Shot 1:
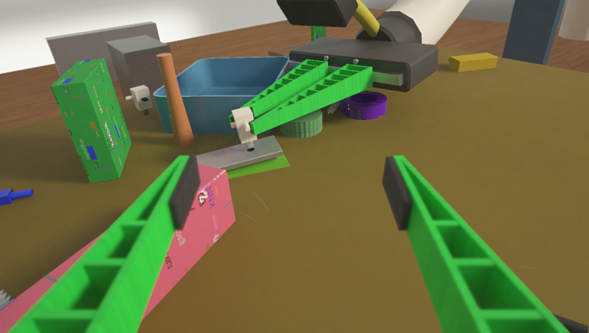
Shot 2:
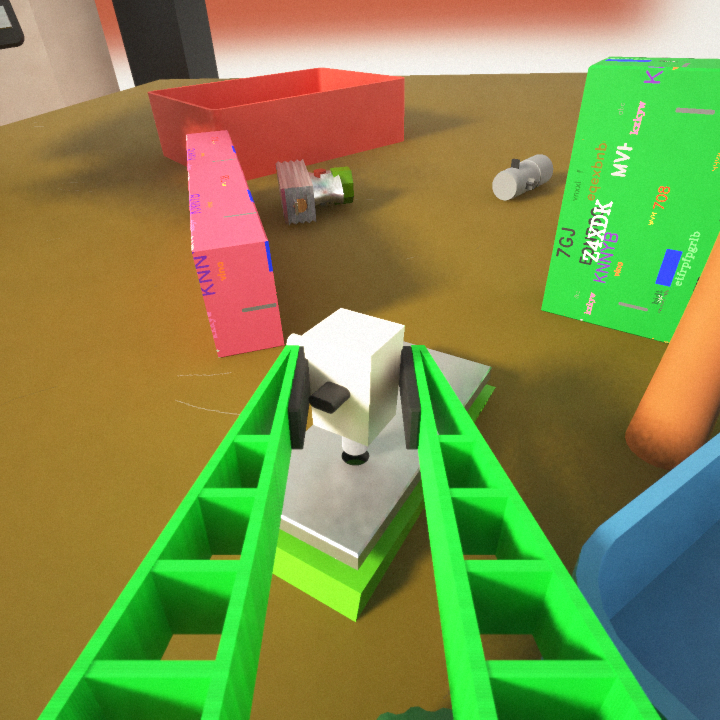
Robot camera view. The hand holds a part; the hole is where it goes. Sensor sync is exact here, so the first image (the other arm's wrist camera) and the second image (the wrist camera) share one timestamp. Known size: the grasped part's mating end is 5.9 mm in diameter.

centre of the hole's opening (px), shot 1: (250, 149)
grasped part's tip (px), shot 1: (250, 146)
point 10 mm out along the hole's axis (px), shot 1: (248, 138)
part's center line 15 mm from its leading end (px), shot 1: (246, 129)
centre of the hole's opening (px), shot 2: (355, 455)
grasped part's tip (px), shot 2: (355, 446)
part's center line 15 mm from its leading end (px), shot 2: (354, 392)
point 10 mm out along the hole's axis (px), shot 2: (355, 421)
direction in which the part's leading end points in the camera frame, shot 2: [0.00, 0.85, 0.53]
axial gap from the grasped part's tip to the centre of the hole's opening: 3 mm
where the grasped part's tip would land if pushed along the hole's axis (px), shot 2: (355, 455)
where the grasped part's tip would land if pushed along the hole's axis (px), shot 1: (250, 149)
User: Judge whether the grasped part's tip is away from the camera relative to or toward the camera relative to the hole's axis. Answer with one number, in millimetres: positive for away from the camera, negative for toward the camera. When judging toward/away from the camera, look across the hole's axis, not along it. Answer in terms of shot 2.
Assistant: 0
